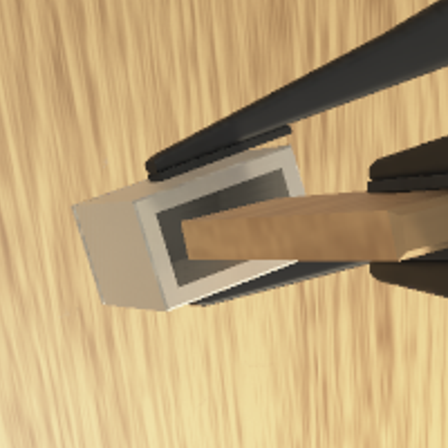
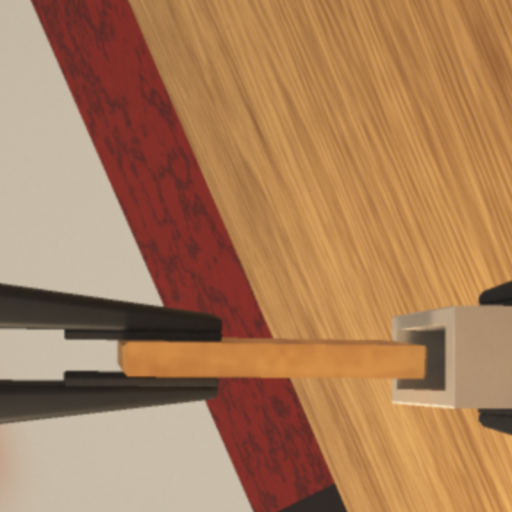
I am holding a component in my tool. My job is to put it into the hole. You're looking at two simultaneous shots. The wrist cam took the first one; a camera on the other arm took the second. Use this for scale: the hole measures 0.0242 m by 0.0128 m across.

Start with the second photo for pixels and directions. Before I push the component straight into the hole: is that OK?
Not yet. Twist the component 6° counterclockwise, as seen from its back end. Then push it straight in.

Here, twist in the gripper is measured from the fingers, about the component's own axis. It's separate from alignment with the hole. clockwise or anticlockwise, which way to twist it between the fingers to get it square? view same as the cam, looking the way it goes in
clockwise

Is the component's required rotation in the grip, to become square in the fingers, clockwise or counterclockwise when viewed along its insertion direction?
Clockwise
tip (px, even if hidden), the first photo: x=230, y=228
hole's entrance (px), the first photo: x=230, y=227
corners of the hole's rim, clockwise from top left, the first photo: x=155, y=213, x=281, y=167, x=303, y=240, x=178, y=287
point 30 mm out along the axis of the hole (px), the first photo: x=329, y=224
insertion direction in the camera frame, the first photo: [-0.28, -0.02, 0.96]
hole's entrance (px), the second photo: x=419, y=358
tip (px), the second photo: x=411, y=358
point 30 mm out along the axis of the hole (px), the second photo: x=275, y=357
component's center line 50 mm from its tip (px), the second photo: x=166, y=355
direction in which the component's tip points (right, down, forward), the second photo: [0.98, 0.01, 0.18]
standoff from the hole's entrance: 1.4 mm
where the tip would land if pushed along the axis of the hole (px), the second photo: x=417, y=358
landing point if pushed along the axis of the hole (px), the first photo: x=226, y=228

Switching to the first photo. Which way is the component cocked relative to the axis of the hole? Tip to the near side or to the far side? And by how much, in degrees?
0°
